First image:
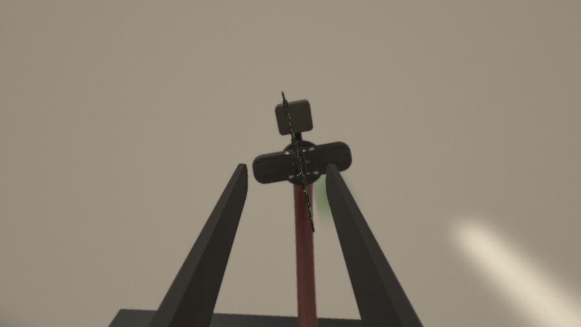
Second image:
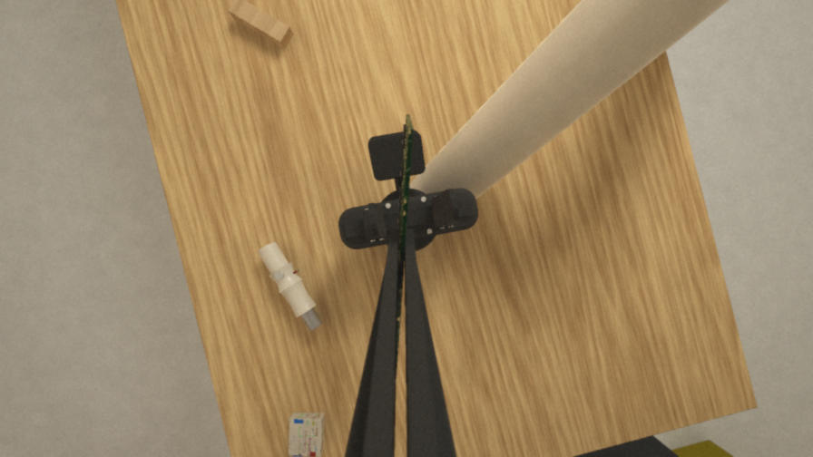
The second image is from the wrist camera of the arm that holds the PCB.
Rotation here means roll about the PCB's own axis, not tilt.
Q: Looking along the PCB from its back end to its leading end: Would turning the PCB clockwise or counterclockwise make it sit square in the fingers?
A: counterclockwise
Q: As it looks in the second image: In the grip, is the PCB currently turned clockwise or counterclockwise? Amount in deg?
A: 3 deg clockwise
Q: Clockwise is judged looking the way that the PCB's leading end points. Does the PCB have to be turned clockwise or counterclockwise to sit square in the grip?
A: counterclockwise
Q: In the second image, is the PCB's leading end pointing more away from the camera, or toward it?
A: away
